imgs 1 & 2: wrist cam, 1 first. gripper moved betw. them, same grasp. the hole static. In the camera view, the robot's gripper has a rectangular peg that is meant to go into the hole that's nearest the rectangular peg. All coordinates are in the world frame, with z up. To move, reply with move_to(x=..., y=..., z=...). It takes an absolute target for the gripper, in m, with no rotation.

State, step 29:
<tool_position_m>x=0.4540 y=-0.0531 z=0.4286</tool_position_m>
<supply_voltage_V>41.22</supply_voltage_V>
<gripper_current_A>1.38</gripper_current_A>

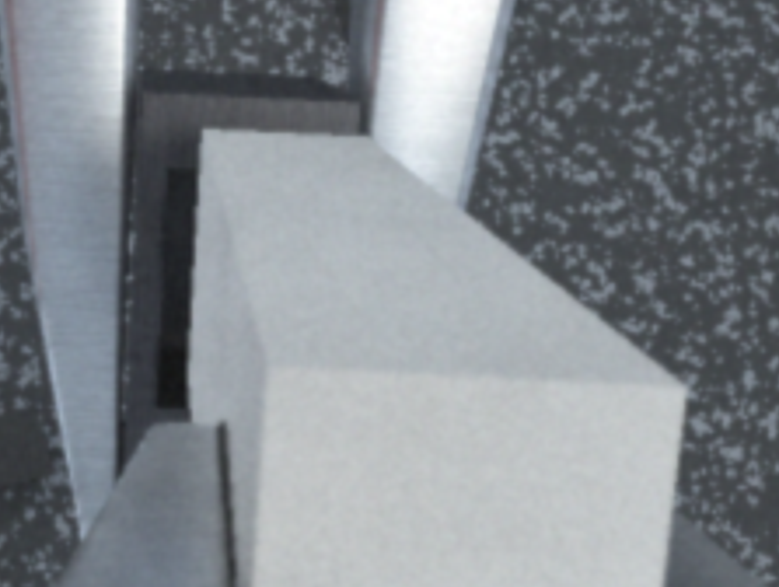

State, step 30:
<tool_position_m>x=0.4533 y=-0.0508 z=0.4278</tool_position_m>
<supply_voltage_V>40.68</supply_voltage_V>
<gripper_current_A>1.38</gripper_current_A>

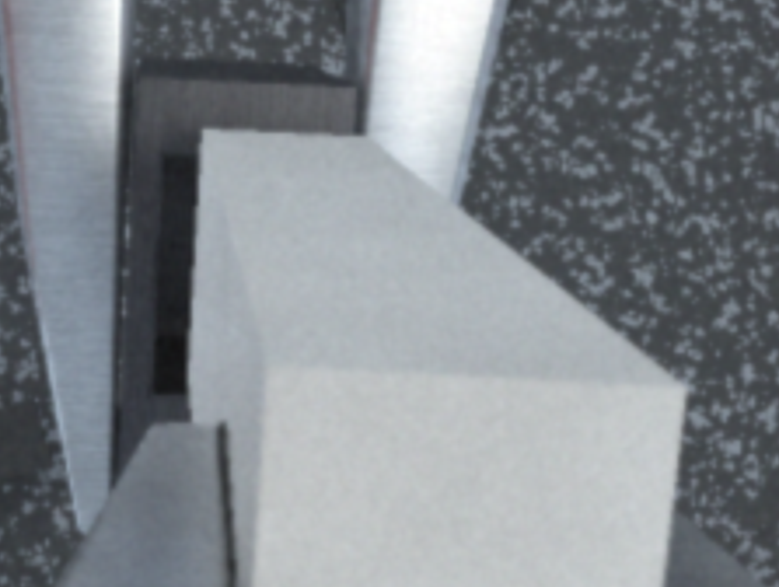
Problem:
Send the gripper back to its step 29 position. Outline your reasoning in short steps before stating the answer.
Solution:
Now at x=0.4533 y=-0.0508 z=0.4278
Move by x=0.0007 y=-0.0023 z=0.0008
x: 0.4533 + 0.0007 = 0.4540
y: -0.0508 - 0.0023 = -0.0531
z: 0.4278 + 0.0008 = 0.4286
Answer: move_to(x=0.4540, y=-0.0531, z=0.4286)

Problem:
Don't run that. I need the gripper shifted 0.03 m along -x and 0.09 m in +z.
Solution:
move_to(x=0.4233, y=-0.0508, z=0.5178)
